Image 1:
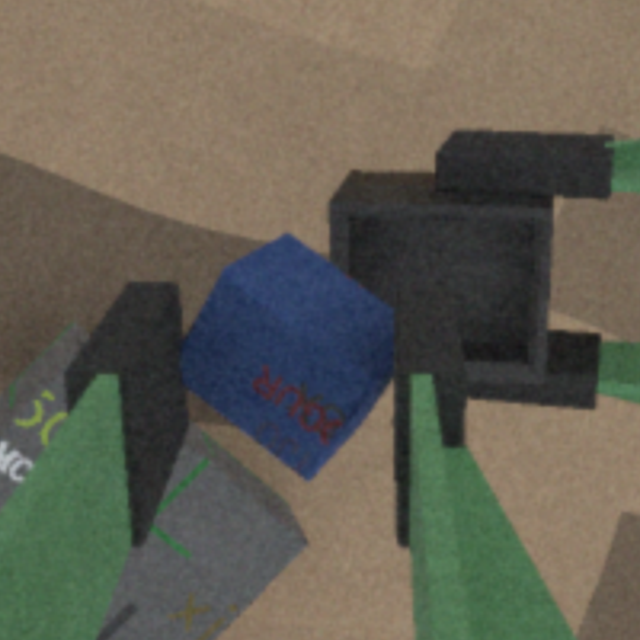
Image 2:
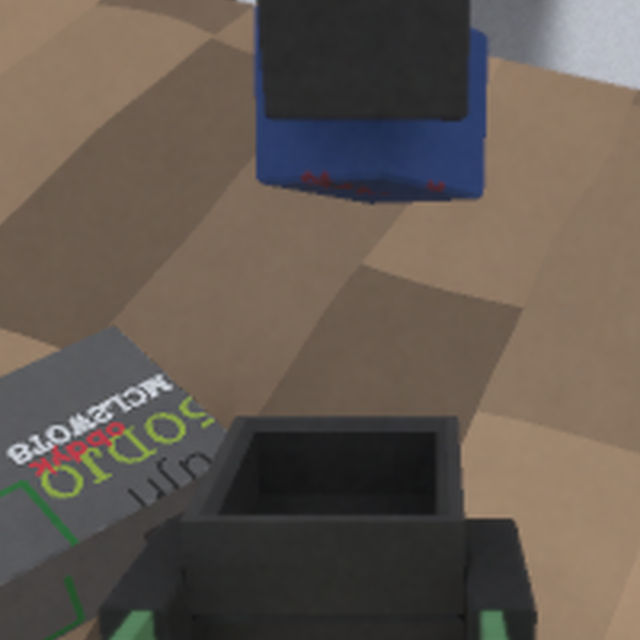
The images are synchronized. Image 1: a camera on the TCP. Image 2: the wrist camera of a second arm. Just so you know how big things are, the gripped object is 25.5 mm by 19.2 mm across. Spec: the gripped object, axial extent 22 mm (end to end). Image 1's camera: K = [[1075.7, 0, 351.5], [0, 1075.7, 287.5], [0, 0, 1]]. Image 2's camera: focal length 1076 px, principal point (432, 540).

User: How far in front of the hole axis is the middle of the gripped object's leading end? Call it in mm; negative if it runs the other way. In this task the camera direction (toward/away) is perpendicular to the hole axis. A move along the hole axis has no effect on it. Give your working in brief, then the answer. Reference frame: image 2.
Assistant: Image 2: leading end at (374, 192), hole at (336, 461)
Image 1: leading end at (327, 328), hole at (438, 294)
Let g be the gap along the axis, d the offset away from image 2's camera, and s the offset to the right in image 2
s ≈ 6.1 mm
In image 2 it looks 35.5 mm out along the axis: 0.94 g + 0.35 d - 0.01 s = 35.5
In image 1 it looks -15.4 mm across the axis (right is positive): -0.96 d - 0.26 s = -15.4
Solving: g = 32.5 mm, d = 14.4 mm
=> -14.4

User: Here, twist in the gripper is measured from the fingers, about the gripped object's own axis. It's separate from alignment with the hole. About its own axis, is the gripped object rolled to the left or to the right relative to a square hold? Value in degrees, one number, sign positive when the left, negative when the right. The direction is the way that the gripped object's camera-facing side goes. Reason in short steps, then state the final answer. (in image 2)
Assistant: Across its leading end, its midline runs from (320, 195) to (431, 189)
Square in the fingers, that would run from (307, 190) to (441, 194)
So it's rolled about 32° to the left
=> +32

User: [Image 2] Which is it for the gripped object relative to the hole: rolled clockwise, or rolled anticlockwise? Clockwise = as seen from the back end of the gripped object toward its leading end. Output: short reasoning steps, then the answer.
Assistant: Across its leading end, its midline runs from (320, 195) to (431, 189)
Matched to the hole, that would run from (307, 190) to (441, 194)
So it's rolled about 31° clockwise
=> clockwise

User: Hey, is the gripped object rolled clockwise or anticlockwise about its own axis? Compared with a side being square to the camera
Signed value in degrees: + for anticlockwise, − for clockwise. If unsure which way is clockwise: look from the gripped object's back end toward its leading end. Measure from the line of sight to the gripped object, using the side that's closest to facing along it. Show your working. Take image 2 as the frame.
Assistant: Across its leading end, its midline runs from (320, 195) to (431, 189)
Square to the camera, that would run from (307, 190) to (441, 194)
So it's rolled about 34° clockwise
=> -34

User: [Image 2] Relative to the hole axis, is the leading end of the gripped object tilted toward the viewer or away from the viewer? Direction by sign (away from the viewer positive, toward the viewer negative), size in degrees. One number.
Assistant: -13
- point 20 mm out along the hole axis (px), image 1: (429, 334)
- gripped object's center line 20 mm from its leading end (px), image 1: (270, 374)
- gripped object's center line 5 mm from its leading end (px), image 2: (374, 153)
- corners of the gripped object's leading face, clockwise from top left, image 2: (263, 184), (379, 178), (477, 199), (370, 204)
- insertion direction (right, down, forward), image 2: [0.00, 0.91, 0.42]
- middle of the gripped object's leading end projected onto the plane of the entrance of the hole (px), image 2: (379, 426)
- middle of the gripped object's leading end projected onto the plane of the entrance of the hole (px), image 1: (357, 264)

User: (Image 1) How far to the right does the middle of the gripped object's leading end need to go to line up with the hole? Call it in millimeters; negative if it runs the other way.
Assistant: +15.5
